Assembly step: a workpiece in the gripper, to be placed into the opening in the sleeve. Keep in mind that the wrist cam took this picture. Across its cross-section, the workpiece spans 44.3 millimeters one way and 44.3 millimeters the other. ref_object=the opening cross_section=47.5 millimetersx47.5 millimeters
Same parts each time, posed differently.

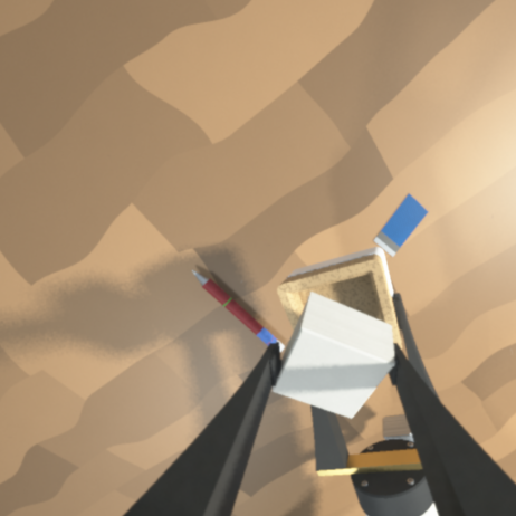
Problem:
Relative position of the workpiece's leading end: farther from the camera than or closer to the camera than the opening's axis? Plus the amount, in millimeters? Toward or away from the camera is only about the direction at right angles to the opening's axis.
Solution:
0.1 mm farther
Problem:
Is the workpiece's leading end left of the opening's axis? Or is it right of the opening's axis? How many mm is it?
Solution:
0.1 mm right
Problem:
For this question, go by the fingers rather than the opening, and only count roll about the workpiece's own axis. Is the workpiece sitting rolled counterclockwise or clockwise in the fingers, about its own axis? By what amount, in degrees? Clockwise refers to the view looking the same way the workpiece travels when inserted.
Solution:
24 degrees clockwise
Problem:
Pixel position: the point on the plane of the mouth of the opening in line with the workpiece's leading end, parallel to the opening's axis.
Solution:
[340, 322]
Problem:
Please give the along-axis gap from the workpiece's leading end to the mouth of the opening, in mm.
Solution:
20.6

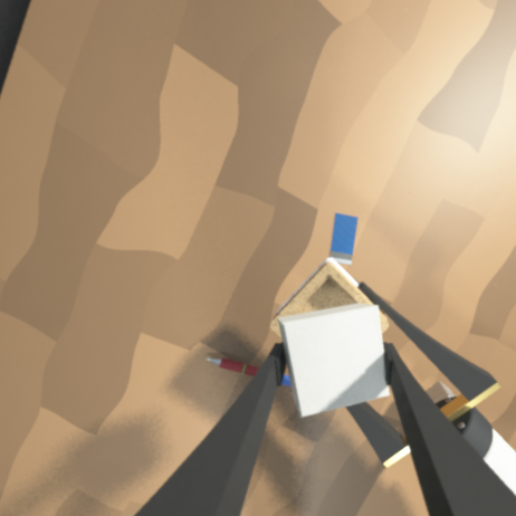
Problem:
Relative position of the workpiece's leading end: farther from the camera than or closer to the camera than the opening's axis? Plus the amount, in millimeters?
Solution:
5.6 mm closer
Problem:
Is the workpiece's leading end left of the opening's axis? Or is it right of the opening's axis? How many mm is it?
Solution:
2.0 mm left
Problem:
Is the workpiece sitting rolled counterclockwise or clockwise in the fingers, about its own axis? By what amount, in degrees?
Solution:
9 degrees counterclockwise
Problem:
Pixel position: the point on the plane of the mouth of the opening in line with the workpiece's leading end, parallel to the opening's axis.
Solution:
[327, 318]
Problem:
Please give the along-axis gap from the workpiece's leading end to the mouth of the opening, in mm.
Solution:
52.6

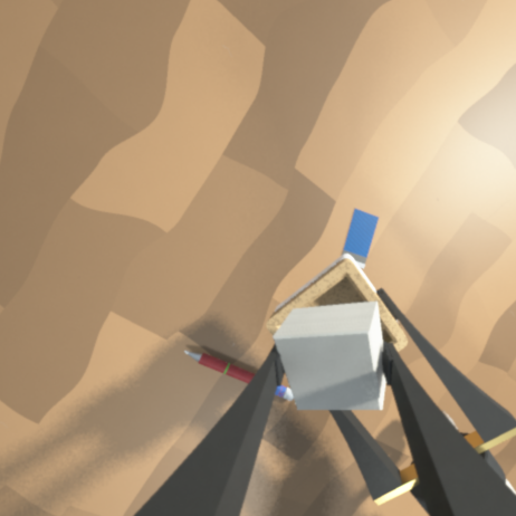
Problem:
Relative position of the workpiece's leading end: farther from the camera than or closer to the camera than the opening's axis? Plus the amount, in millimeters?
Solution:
1.3 mm closer
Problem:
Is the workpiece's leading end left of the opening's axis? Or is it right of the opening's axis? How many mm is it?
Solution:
2.2 mm right
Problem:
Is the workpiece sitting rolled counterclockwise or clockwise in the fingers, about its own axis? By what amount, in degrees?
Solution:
11 degrees counterclockwise
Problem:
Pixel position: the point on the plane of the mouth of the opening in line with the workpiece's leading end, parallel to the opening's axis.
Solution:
[341, 331]
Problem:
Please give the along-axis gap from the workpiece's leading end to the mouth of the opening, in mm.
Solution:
14.7

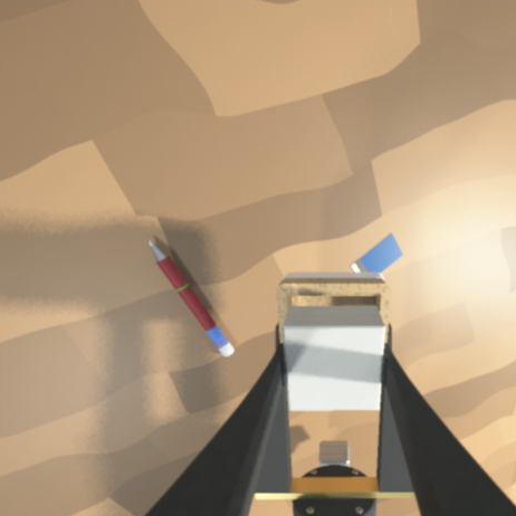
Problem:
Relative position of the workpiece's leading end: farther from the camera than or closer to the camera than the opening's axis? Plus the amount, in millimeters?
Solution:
0.0 mm
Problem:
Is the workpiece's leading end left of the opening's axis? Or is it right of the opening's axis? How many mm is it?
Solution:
0.0 mm
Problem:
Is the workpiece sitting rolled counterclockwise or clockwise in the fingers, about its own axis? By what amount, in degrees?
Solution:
0 degrees
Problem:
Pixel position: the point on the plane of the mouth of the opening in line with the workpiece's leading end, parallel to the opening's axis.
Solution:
[333, 337]
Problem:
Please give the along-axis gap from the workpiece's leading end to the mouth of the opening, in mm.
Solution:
10.1

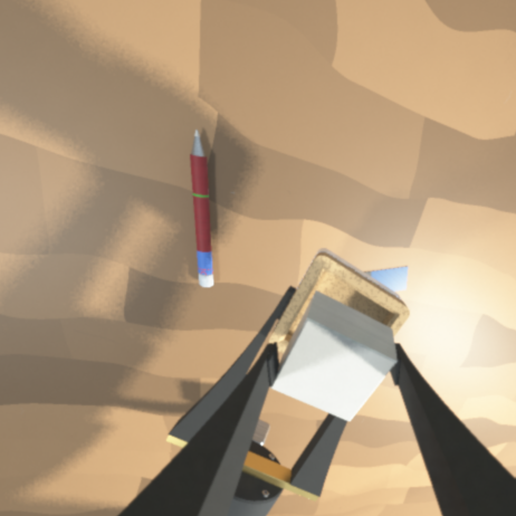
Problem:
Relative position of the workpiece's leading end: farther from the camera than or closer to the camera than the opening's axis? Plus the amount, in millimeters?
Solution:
2.2 mm farther
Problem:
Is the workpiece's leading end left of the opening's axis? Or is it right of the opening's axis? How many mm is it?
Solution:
1.8 mm left
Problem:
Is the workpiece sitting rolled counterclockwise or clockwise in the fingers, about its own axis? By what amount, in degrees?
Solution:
27 degrees clockwise
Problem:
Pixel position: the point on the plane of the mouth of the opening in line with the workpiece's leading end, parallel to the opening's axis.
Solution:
[335, 331]
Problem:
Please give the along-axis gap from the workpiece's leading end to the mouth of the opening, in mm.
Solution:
13.8

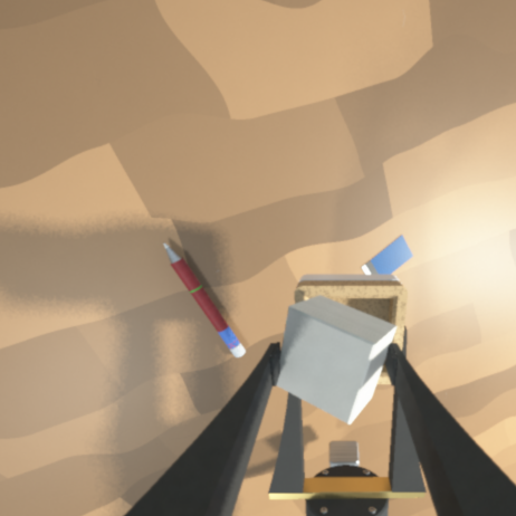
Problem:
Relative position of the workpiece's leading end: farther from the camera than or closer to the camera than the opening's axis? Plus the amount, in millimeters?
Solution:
1.0 mm closer
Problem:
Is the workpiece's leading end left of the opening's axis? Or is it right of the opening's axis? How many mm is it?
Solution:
2.3 mm left
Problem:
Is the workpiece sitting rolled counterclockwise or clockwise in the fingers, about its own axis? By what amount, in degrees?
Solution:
15 degrees clockwise
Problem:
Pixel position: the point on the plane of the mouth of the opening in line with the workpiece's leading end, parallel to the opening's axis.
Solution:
[346, 337]
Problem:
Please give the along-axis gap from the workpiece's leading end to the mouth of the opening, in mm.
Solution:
12.7
